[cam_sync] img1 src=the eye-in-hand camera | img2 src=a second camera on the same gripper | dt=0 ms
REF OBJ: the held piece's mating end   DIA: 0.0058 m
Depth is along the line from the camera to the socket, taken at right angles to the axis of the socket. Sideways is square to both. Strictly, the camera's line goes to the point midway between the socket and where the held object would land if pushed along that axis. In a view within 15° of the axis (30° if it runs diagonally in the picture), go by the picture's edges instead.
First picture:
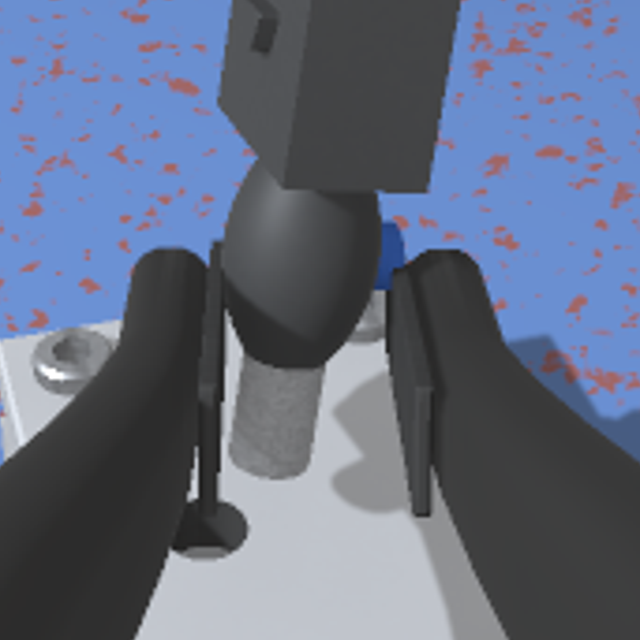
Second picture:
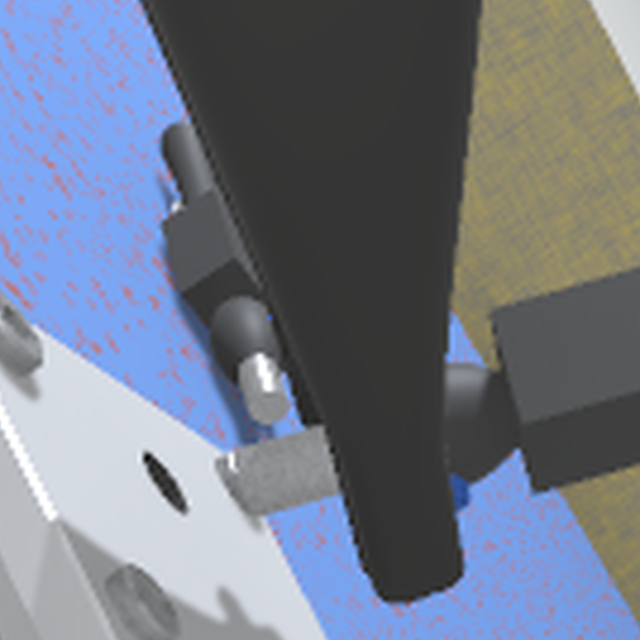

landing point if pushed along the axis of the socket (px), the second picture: (182, 524)
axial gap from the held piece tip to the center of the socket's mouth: 6 mm
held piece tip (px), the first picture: (268, 459)
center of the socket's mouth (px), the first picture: (205, 528)
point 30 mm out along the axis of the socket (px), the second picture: (461, 292)
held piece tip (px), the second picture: (244, 484)
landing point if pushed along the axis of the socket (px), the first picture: (268, 527)
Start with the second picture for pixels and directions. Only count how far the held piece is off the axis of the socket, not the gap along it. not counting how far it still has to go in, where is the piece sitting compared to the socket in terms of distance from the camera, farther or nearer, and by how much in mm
nearer, 3 mm
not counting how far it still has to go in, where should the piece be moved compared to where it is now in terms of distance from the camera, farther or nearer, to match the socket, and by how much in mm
farther, 3 mm
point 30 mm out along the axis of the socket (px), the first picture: (198, 185)
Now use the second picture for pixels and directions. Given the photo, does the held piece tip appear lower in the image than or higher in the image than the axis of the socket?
lower
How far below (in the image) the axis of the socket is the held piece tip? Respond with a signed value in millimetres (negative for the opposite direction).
4
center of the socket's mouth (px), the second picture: (165, 483)
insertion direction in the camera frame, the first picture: [0.00, 0.87, 0.49]
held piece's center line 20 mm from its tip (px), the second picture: (472, 419)
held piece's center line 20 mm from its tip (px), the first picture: (310, 195)
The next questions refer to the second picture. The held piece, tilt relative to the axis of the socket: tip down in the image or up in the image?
up
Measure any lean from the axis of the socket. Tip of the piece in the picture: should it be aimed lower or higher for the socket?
lower
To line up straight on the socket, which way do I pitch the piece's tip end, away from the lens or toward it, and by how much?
Away from the lens, 6°
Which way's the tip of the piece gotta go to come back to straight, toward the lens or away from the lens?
Away
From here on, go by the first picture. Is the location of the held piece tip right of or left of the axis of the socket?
right
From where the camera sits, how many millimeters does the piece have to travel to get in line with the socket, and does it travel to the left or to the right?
5 mm, to the left
